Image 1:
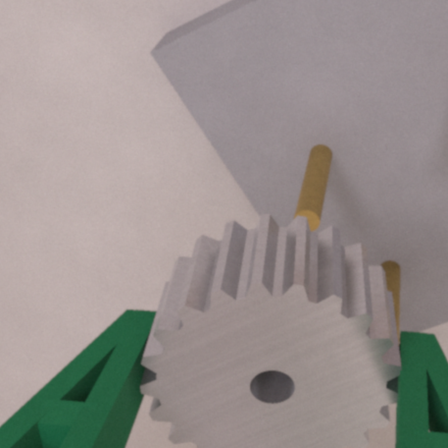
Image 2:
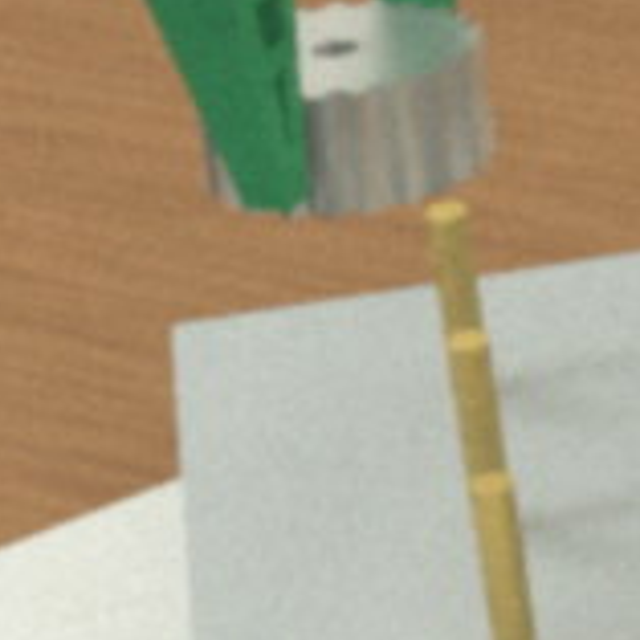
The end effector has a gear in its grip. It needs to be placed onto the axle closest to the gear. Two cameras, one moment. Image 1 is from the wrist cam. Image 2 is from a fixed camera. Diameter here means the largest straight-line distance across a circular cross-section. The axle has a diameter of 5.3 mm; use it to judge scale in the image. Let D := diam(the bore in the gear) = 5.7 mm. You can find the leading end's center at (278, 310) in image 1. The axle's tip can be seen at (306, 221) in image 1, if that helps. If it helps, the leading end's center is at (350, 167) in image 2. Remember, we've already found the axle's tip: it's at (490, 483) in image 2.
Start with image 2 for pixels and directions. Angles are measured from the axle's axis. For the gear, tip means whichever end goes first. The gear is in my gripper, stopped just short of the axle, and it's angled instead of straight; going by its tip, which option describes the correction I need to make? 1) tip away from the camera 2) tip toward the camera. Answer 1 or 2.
1
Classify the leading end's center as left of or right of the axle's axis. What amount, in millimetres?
10.4 mm left
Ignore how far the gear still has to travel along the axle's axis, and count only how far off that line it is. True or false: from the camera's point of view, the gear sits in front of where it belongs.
False
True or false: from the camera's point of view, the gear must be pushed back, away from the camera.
False
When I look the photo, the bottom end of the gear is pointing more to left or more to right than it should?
left
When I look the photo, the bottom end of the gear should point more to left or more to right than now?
right
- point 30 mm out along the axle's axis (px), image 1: (283, 328)
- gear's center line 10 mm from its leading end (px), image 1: (274, 361)
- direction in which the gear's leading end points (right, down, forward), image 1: [-0.04, -0.44, 0.90]
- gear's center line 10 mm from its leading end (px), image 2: (340, 84)
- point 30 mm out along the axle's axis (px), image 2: (457, 254)
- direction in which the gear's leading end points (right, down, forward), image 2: [0.15, 0.90, 0.40]
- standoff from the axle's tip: 39.5 mm
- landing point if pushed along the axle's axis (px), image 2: (397, 469)
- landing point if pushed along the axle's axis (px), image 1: (311, 167)
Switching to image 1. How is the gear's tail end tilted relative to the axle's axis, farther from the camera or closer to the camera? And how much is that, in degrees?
2° closer
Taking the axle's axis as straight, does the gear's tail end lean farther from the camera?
no
